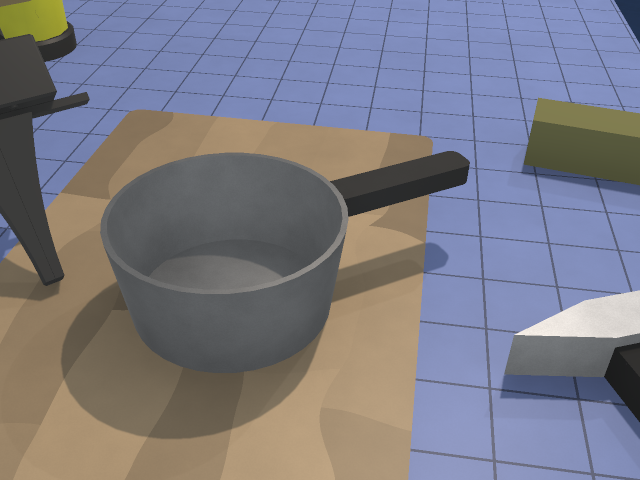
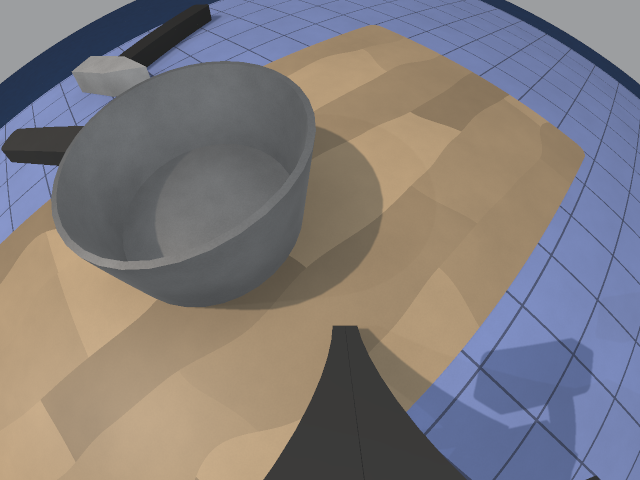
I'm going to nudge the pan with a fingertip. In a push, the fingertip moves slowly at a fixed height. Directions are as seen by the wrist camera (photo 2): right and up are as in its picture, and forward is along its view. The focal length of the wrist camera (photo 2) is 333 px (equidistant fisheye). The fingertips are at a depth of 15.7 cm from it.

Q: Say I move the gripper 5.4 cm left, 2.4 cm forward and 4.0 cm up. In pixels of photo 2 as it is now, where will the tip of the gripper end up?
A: (243, 251)

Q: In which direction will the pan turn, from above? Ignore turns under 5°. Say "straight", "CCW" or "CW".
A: straight
